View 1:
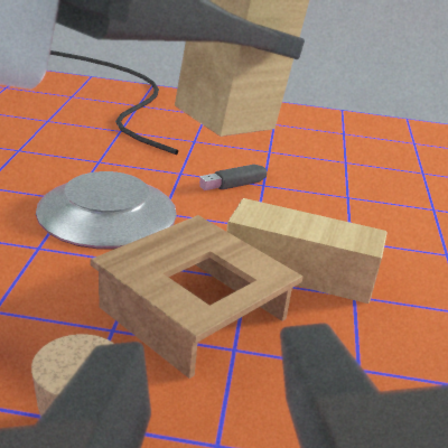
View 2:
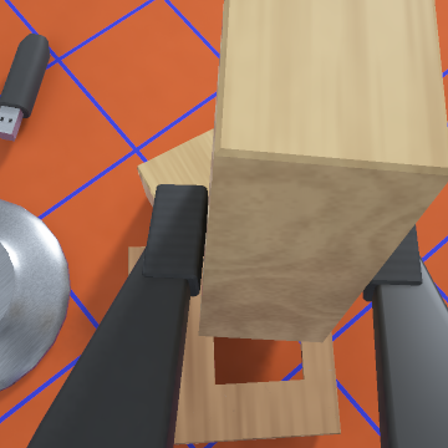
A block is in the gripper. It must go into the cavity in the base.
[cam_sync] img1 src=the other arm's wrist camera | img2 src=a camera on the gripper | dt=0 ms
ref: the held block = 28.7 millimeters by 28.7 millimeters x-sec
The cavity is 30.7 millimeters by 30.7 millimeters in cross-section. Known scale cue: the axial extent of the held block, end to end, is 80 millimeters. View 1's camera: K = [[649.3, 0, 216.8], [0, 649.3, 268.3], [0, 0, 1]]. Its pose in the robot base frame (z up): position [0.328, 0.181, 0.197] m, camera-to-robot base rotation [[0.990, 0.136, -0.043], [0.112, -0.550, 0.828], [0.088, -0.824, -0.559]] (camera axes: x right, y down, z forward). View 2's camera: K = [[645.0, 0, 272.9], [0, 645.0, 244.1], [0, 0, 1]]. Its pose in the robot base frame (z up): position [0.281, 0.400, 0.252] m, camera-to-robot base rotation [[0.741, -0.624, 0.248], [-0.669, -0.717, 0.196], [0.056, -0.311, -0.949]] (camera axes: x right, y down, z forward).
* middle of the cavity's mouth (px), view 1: (210, 276)
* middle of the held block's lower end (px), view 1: (224, 118)
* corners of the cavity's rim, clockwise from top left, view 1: (162, 273), (210, 251), (257, 280), (209, 305)
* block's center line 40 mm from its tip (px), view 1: (247, 14)
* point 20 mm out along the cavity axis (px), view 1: (213, 239)
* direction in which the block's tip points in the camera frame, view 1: [-0.20, 0.81, 0.55]
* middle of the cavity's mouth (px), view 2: (257, 337)
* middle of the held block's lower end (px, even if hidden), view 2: (262, 281)
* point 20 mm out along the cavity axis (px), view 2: (259, 326)
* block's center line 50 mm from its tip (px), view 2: (296, 180)
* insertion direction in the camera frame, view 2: [-0.06, 0.31, 0.95]
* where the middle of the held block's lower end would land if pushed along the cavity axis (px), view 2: (253, 336)
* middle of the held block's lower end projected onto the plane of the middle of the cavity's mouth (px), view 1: (208, 275)
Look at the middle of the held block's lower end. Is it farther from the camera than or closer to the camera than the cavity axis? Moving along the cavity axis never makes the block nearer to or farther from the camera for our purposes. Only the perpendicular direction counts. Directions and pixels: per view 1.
farther
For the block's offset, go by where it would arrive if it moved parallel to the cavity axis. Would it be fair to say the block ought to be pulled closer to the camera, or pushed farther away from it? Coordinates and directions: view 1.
pulled
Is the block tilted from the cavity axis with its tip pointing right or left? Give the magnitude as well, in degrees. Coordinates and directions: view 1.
left, 7°
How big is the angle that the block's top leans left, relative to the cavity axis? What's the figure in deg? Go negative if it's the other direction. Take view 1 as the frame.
-7
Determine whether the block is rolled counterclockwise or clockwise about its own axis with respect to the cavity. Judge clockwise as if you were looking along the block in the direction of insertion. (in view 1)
clockwise
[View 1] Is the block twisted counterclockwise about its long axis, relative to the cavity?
no
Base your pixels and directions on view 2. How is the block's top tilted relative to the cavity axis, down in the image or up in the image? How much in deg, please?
up, 5°
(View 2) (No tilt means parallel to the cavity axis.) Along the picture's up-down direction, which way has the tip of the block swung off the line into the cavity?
Downward
